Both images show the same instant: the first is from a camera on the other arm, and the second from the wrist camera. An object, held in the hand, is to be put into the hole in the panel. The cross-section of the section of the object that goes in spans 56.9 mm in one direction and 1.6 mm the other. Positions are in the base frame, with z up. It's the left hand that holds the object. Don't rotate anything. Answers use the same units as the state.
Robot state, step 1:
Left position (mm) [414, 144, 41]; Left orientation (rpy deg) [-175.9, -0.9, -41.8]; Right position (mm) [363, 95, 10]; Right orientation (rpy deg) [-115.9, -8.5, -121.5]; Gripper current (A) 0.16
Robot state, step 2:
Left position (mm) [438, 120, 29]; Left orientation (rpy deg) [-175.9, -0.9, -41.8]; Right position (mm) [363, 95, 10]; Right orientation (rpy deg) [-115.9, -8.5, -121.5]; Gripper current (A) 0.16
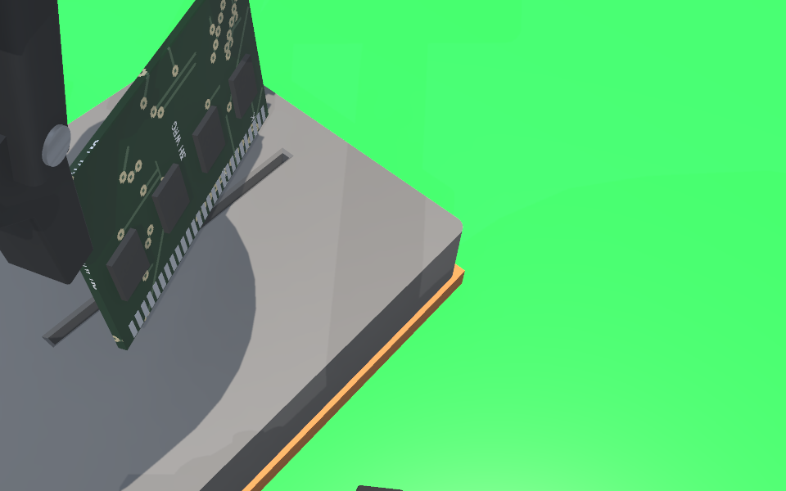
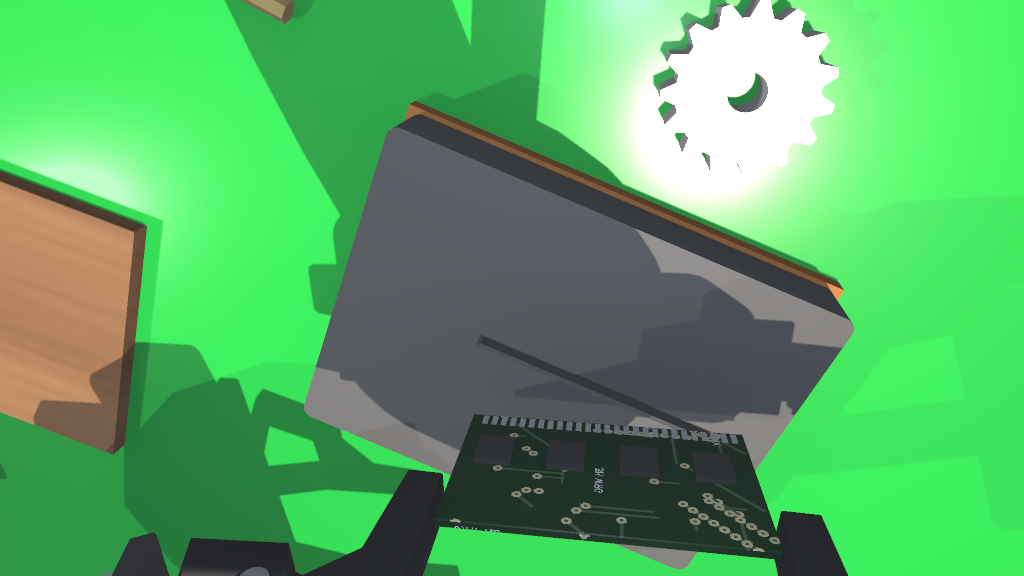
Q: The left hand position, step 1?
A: [414, 144, 41]

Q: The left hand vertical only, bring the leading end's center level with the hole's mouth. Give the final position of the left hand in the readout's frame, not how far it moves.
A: [438, 120, 23]

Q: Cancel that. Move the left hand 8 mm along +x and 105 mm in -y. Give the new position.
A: [446, 15, 29]
